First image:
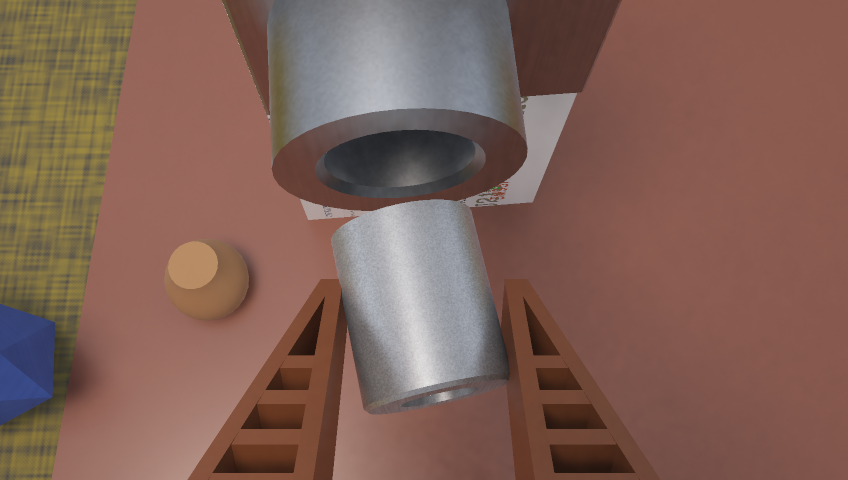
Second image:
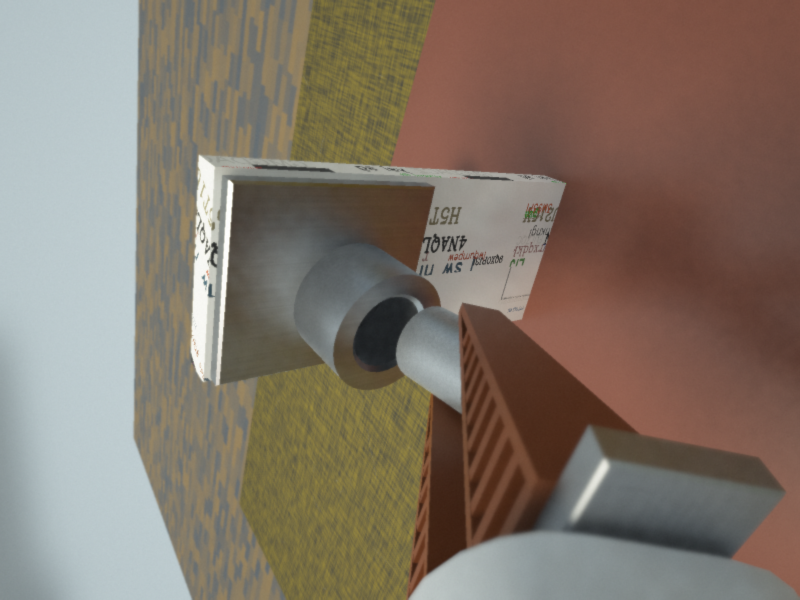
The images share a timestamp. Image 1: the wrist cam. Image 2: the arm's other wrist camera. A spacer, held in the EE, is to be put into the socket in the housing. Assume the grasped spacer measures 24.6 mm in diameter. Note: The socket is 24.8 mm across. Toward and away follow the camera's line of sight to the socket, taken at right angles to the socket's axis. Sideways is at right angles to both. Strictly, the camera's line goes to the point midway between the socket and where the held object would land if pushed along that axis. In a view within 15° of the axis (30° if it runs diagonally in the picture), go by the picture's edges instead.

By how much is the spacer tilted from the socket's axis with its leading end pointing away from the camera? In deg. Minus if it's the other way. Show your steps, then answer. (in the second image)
If it were straight, the spacer would be seen about 52° from end-on
It's seen about 48° from end-on
Its back end leans 52 - 48 = 4° towards the camera, so its leading end points away from the camera
Answer: 4

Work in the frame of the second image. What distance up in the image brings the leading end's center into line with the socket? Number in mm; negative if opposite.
-5.3

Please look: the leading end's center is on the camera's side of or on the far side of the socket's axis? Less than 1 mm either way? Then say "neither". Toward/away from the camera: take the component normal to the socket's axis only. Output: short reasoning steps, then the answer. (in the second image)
The second image: leading end at (427, 342), socket at (390, 334)
The first image: leading end at (401, 228), socket at (400, 167)
Let g be the gap along the axis, d the offset away from the second image's camera, and s the offset downward in the second image
s ≈ -5.3 mm
In the second image it looks 10.6 mm out along the axis: 0.75 g + 0.66 d + 0.01 s = 10.6
In the first image it looks -0.7 mm across the axis (right is positive): -0.62 d - 0.79 s = -0.7
Solving: g = 7.3 mm, d = 7.9 mm
Answer: Far side
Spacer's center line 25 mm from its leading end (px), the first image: (433, 371)
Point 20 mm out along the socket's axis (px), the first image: (411, 286)
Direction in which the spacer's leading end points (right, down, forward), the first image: [-0.21, -0.93, 0.29]
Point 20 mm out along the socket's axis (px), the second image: (430, 367)
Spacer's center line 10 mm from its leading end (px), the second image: (448, 355)
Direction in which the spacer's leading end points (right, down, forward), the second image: [-0.60, -0.32, 0.73]
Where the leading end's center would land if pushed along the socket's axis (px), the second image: (413, 331)
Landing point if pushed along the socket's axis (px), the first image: (398, 188)
